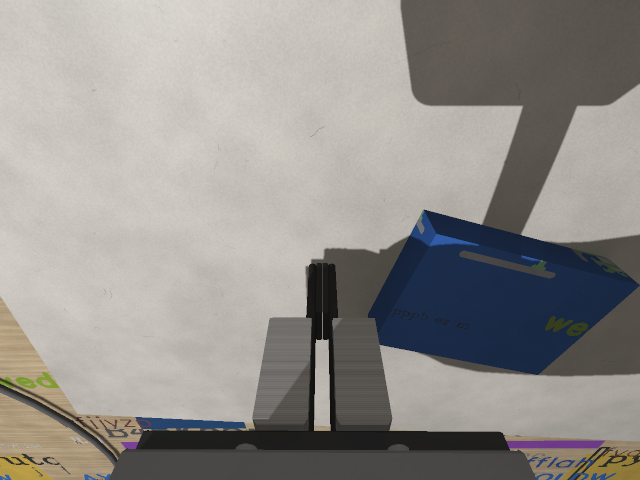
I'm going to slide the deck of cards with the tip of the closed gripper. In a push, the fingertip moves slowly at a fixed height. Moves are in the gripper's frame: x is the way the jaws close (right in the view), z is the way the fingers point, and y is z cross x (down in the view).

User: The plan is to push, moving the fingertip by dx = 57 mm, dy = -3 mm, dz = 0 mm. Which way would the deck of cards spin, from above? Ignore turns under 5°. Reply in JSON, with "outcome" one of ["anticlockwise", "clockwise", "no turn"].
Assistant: {"outcome": "clockwise"}

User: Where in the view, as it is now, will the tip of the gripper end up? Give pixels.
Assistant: (458, 270)

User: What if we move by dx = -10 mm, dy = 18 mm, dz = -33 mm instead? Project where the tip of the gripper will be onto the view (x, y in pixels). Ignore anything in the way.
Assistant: (296, 371)

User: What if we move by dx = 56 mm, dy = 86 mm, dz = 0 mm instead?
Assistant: (419, 389)
